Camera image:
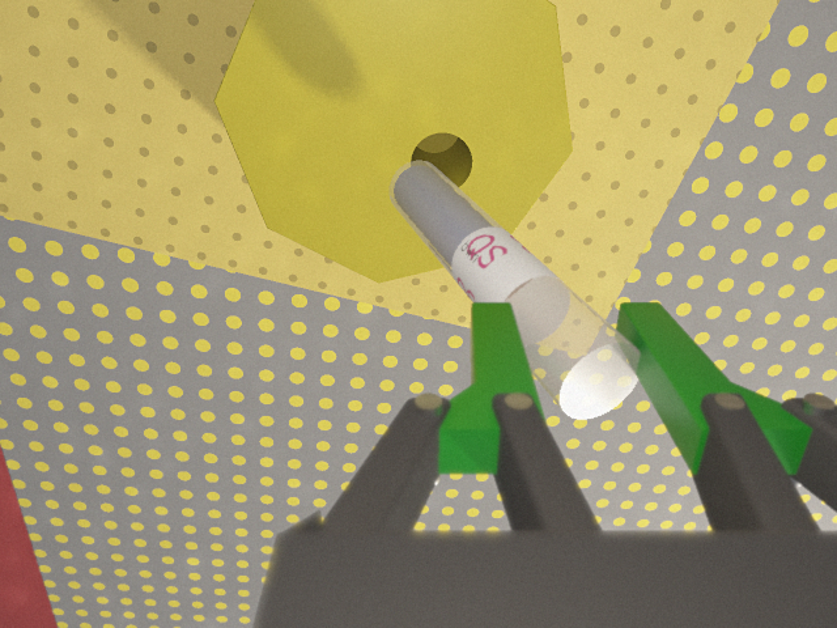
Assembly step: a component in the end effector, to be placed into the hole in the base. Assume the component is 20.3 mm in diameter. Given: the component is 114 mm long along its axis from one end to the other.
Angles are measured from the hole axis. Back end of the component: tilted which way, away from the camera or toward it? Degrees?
Away from the camera, 4°
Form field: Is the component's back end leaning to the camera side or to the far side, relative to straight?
The back end leans 4° to the far side.
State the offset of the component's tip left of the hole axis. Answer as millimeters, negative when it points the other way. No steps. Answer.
11
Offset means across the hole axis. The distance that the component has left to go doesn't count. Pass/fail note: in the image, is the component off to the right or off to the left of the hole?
Off to the left
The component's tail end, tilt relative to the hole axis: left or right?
Right
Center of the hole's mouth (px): (441, 163)
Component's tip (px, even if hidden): (415, 187)
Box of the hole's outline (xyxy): [410, 132, 472, 193]
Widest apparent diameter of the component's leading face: 52 px
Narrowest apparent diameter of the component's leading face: 45 px
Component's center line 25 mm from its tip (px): (441, 214)
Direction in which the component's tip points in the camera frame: [-0.35, -0.52, 0.78]
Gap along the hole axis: 22 mm
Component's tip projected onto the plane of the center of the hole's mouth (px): (413, 166)
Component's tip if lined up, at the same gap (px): (445, 183)
